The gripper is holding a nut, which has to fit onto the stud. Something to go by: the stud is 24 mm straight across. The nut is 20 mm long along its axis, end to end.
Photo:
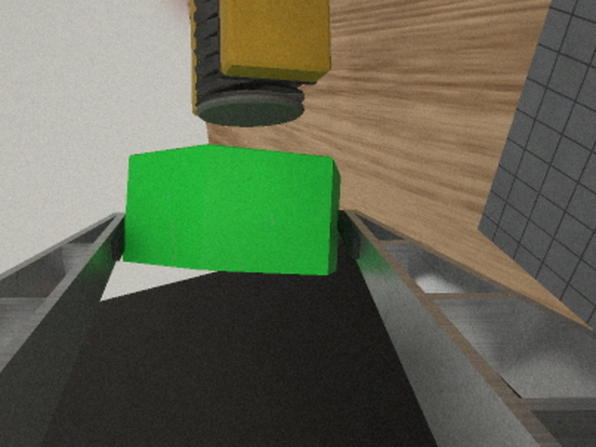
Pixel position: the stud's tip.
(250, 115)

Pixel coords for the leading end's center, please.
(240, 165)

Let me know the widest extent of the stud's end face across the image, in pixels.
102 px

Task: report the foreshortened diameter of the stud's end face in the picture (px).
24 px

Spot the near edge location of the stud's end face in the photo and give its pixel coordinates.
(250, 102)

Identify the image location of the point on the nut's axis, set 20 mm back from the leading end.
(235, 264)

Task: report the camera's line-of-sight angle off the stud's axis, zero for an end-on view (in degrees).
76.5°

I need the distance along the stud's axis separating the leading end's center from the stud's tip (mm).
11.4 mm

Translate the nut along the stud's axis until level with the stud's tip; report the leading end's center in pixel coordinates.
(240, 109)

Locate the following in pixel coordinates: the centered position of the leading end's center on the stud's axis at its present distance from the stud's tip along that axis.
(250, 169)

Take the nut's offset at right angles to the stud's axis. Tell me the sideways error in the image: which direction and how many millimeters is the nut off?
Left, 2.0 mm

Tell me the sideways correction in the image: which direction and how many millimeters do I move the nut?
Right, 2.0 mm

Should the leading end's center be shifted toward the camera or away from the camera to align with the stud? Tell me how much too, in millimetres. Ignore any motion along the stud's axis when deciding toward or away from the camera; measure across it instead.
away, 5.7 mm

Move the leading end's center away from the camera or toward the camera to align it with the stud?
away

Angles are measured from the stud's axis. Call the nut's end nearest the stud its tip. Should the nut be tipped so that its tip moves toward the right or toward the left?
Its tip should move toward the left.
